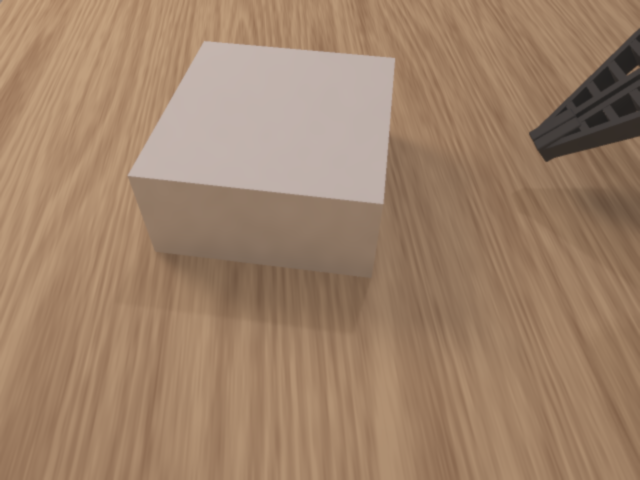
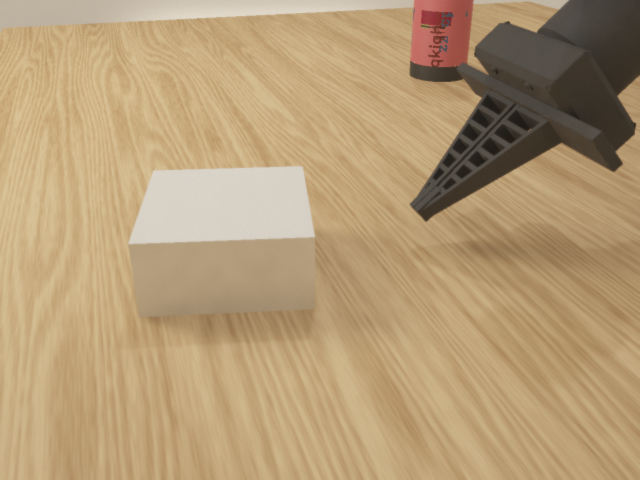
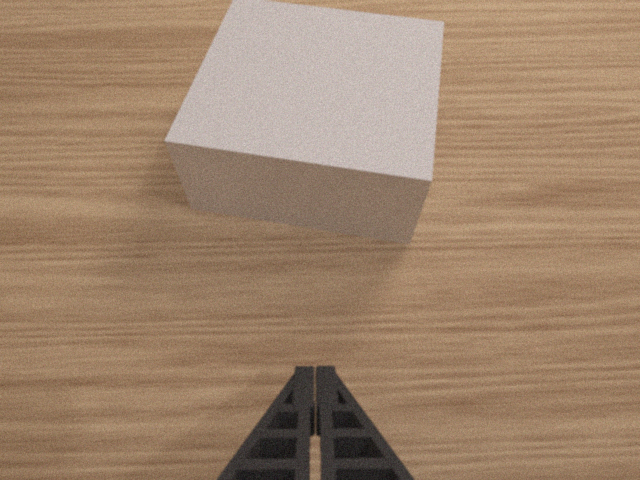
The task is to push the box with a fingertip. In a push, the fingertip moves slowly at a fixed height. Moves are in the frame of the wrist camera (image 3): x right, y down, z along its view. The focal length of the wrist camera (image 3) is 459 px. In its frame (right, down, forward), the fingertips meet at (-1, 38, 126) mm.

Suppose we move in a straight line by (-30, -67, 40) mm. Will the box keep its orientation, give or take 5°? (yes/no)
no
